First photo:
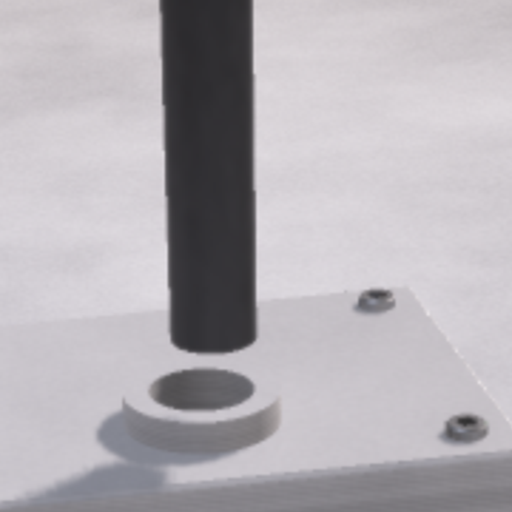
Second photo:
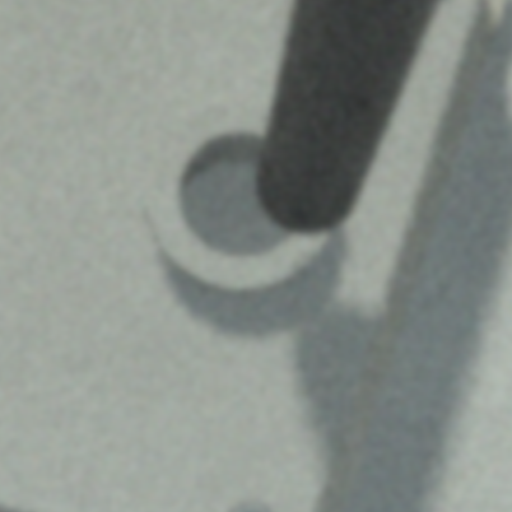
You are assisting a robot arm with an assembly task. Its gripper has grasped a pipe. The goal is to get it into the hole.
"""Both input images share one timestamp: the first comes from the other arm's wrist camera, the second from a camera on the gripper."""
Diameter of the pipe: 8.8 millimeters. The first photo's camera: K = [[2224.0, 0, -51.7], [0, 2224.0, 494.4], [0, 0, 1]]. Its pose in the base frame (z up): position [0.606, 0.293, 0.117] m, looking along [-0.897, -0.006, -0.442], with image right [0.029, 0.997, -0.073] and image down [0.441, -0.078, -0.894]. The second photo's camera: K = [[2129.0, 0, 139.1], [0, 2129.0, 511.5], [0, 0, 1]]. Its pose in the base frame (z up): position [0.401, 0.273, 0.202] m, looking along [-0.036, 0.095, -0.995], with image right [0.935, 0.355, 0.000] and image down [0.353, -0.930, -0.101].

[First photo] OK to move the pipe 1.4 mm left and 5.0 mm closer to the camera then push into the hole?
No. That move goes the wrong way. Move the pipe 1.4 mm left and 5.0 mm farther from the camera. Then push it straight in.
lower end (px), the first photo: [213, 337]
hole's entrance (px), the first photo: [201, 389]
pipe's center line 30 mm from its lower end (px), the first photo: [207, 46]
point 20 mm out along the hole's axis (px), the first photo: [197, 208]
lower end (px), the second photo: [308, 183]
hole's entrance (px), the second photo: [242, 194]
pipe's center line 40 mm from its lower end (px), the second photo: [356, 25]
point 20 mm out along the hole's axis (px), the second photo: [254, 129]
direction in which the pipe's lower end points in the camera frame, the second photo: [0.00, 0.10, 0.99]
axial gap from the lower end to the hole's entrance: 7.9 mm
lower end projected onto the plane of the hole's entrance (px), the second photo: [300, 207]
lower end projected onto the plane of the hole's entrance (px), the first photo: [215, 408]
